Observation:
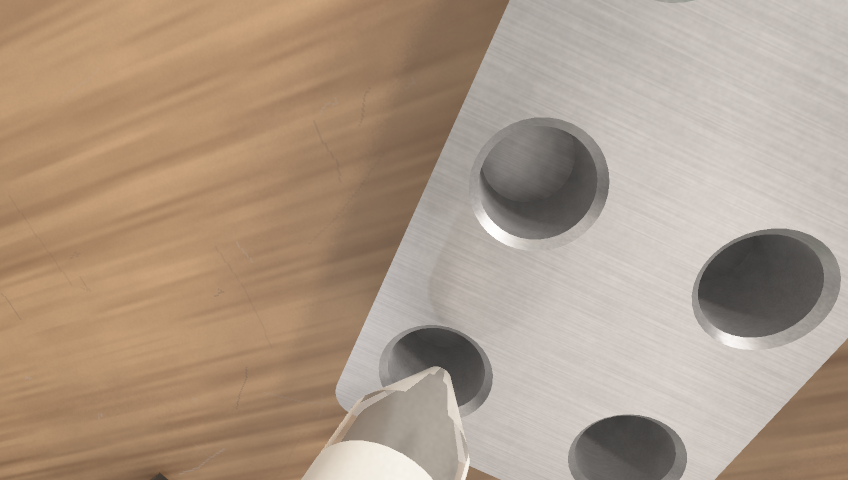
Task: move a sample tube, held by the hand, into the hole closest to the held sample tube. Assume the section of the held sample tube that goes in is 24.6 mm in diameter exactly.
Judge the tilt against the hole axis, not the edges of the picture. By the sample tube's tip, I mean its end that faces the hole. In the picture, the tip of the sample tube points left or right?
right

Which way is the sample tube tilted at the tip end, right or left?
Right

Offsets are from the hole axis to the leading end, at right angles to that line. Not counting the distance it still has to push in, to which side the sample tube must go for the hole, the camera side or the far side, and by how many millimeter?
To the far side, 7.5 mm.

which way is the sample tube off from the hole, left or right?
right

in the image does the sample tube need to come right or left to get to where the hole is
left

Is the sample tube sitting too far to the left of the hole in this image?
No
